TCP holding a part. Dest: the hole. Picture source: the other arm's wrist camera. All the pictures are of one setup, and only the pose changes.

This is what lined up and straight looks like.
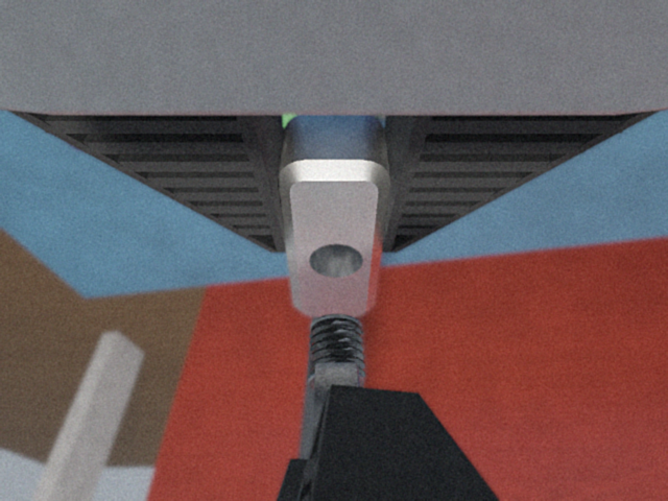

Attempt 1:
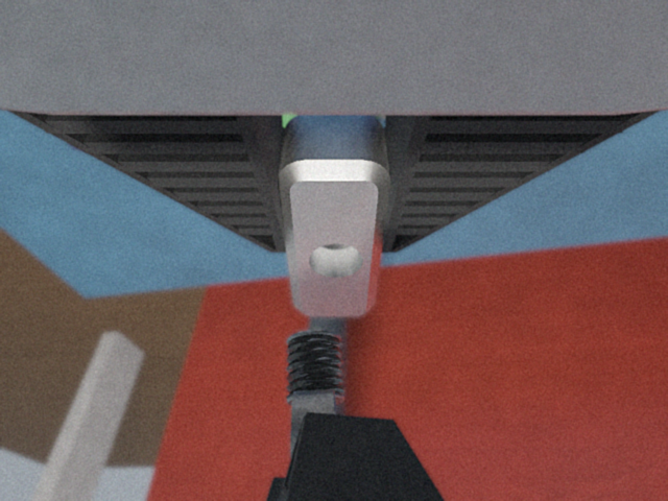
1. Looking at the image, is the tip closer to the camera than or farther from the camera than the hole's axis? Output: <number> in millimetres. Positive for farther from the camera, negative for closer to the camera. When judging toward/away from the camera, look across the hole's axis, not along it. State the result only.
0
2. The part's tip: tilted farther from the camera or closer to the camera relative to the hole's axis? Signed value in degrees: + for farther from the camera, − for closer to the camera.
-9
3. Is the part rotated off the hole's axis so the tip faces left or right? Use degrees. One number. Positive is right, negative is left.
-3
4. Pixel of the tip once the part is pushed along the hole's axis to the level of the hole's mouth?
[316, 259]

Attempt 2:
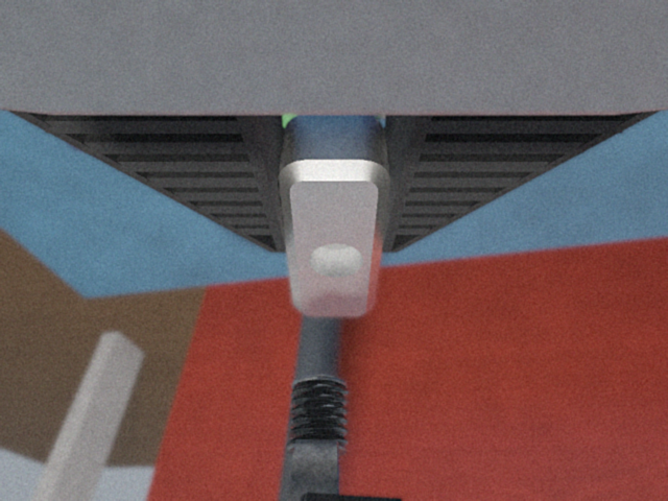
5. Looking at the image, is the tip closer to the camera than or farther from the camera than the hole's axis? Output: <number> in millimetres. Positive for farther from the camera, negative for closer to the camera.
+3
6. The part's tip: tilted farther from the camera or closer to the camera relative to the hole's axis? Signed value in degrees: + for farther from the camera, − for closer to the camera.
-4
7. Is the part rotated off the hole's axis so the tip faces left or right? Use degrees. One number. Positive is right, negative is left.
+1
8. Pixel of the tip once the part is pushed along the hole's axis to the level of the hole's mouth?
[322, 269]

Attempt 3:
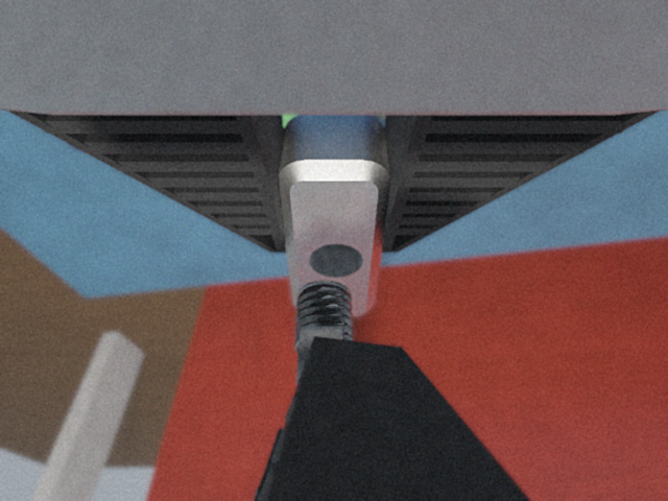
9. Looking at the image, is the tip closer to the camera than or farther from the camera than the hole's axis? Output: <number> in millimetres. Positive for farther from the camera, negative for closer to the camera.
-4
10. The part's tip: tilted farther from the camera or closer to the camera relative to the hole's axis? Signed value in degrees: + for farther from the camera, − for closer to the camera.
-2
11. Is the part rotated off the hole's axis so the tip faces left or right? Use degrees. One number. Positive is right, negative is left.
0
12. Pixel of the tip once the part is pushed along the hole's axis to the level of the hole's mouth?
[325, 248]

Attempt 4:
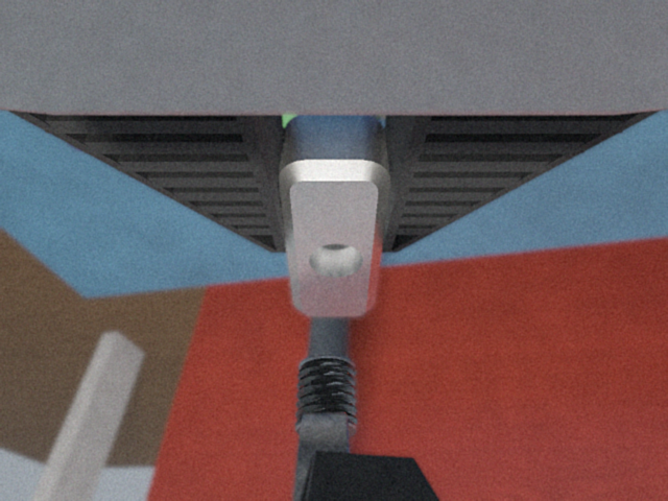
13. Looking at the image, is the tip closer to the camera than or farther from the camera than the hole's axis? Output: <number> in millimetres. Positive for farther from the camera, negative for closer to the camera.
-1
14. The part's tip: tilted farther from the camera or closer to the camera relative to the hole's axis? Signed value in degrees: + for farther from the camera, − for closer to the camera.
0
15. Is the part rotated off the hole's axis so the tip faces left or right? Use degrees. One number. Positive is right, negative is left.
0
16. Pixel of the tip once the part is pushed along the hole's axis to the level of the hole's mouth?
[328, 259]
